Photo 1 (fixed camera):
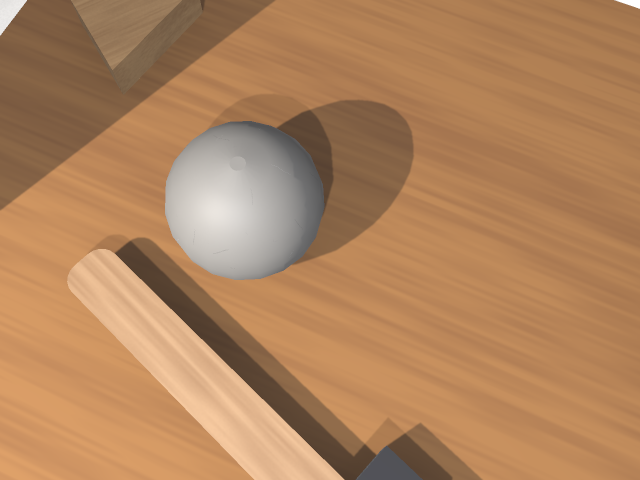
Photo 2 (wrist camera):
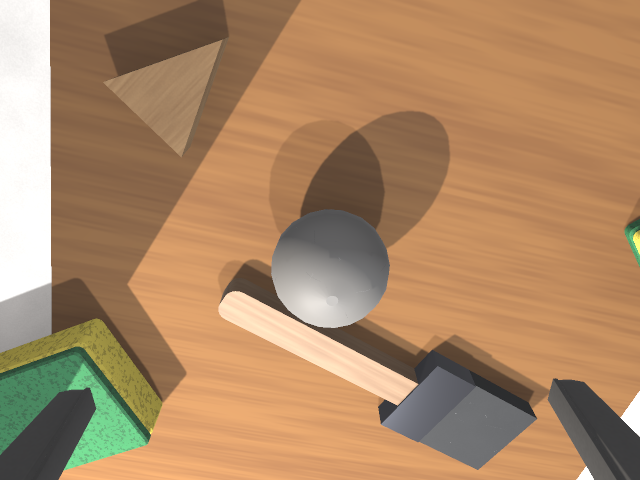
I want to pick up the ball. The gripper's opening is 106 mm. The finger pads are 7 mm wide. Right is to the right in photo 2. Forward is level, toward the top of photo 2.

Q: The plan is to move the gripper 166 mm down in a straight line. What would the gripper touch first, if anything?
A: The table
